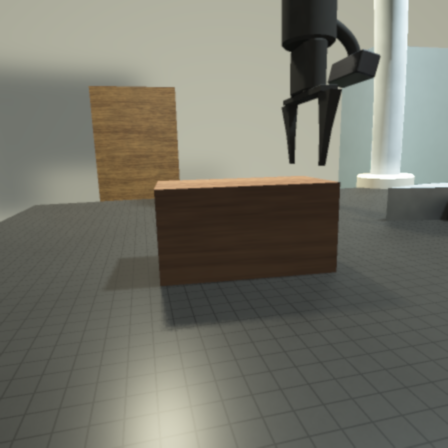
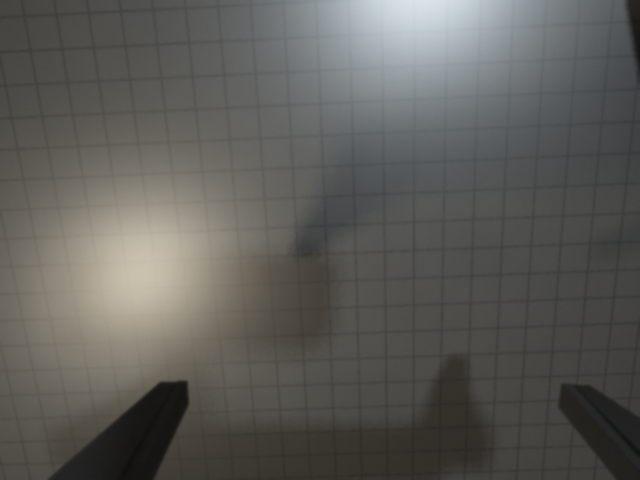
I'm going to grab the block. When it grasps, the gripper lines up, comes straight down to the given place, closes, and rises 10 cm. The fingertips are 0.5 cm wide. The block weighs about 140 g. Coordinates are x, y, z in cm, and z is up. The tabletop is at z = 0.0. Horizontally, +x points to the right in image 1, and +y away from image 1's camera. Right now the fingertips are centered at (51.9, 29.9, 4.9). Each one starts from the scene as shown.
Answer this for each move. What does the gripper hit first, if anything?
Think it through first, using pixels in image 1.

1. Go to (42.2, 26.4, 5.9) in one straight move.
Path of the gripper's tip: (305, 164) to (217, 158)
Height above the table: 4.9 cm to 5.9 cm
Nothing is in the way.
Answer: Nothing

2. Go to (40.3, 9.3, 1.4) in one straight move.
Path of the gripper's tip: (305, 164) to (177, 249)
Height above the table: 4.9 cm to 1.4 cm
After 13.4 cm, a finger hits the block at (270, 177).
Answer: The block

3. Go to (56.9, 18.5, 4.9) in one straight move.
Path of the gripper's tip: (305, 164) to (403, 168)
Height above the table: 4.9 cm to 4.9 cm
Nothing is in the way.
Answer: Nothing

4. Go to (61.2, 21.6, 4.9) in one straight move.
Path of the gripper's tip: (305, 164) to (436, 165)
Height above the table: 4.9 cm to 4.9 cm
Nothing is in the way.
Answer: Nothing
